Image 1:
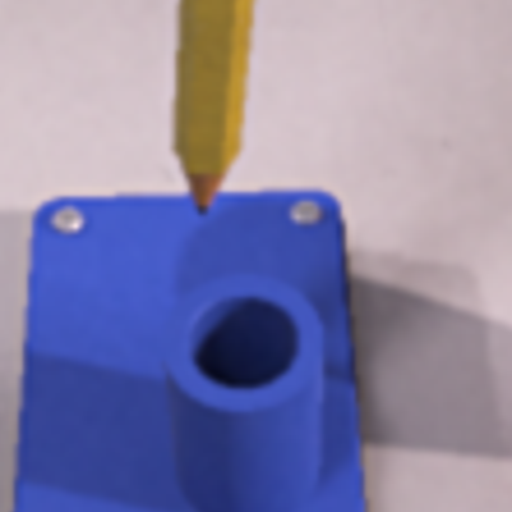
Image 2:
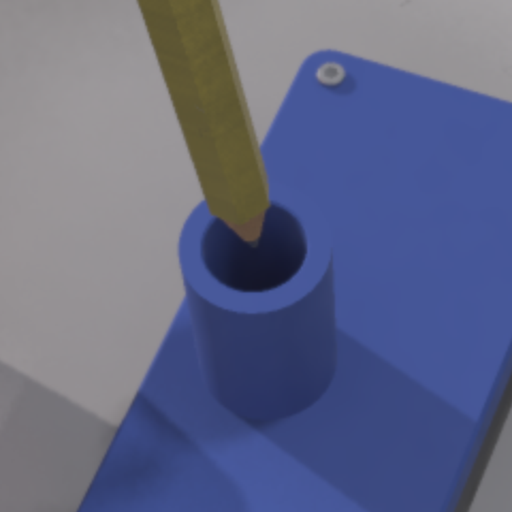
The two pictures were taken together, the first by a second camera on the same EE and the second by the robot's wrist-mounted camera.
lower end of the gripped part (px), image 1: (201, 213)
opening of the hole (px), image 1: (243, 340)
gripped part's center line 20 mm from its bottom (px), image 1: (209, 99)
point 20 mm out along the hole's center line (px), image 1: (240, 248)
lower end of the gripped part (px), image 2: (254, 244)
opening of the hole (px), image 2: (254, 245)
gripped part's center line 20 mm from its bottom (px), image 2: (226, 154)
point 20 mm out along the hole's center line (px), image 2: (244, 160)
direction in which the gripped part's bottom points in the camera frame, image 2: [0.22, 0.44, 0.87]
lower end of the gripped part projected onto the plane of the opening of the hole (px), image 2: (261, 308)
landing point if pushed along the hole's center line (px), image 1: (206, 287)
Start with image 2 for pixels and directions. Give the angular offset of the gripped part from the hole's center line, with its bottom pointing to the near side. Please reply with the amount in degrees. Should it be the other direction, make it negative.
-0.3
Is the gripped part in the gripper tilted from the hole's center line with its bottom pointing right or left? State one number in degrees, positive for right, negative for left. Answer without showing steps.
5.4
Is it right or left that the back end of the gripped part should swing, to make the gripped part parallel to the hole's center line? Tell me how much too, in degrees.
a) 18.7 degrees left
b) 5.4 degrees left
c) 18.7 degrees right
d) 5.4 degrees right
d
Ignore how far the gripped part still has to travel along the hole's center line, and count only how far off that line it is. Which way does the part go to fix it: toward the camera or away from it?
Away from the camera, 9.3 mm.
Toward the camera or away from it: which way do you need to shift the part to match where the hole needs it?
Away
